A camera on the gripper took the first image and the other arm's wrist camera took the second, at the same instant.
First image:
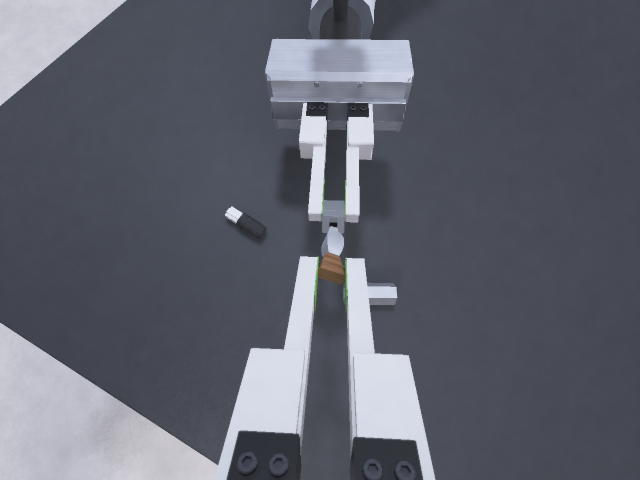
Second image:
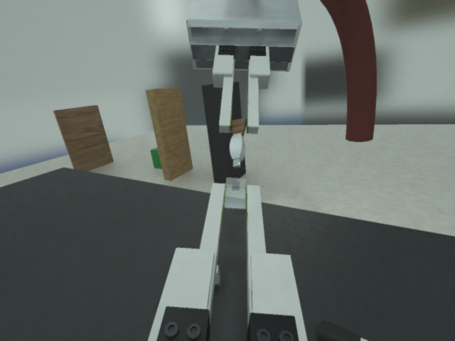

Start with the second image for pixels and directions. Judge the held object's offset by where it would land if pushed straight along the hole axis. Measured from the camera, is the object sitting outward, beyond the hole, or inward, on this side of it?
Inward
